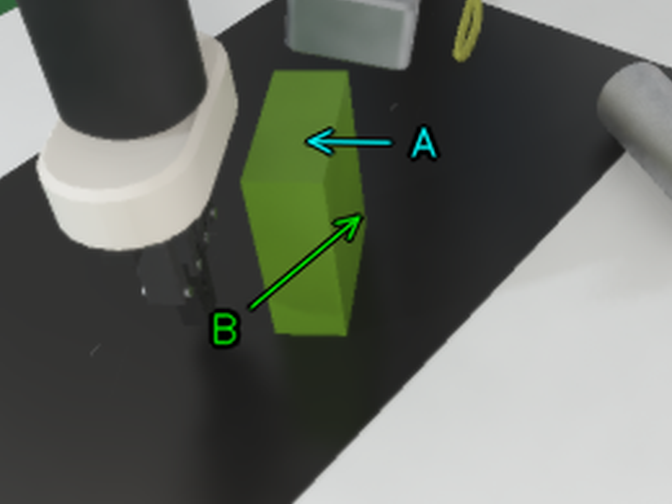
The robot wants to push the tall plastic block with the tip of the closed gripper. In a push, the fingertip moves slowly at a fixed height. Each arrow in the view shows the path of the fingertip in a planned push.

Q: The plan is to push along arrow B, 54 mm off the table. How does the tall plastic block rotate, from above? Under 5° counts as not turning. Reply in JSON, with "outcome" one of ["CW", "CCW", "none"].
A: {"outcome": "CCW"}
